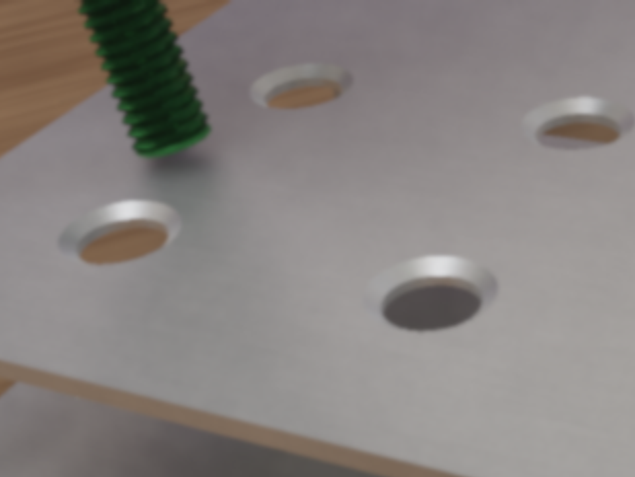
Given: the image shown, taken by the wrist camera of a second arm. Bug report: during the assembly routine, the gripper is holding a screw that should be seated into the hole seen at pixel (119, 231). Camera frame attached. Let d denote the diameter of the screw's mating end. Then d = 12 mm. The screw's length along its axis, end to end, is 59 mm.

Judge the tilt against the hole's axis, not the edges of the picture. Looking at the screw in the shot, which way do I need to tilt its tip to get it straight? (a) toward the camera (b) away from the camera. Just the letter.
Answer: b

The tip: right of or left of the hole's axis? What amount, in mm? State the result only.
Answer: right, 10 mm

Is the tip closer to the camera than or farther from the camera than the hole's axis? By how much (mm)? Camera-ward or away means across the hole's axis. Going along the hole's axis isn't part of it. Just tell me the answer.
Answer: farther, 18 mm

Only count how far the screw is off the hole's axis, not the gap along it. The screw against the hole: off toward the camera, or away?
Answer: away

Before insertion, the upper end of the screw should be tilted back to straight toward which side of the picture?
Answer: Right

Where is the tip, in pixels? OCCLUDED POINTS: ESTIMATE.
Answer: (174, 142)

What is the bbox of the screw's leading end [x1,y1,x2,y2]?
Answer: [135, 126, 212, 158]

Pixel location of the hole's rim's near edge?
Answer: (124, 254)

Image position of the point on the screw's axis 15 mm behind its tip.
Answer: (134, 38)

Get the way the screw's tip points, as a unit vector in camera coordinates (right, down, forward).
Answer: [0.24, 0.81, 0.54]

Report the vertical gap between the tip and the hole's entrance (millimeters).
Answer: 3 mm

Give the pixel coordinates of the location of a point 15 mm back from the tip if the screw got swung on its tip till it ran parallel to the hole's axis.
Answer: (148, 40)

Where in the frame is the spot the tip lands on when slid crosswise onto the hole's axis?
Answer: (114, 214)
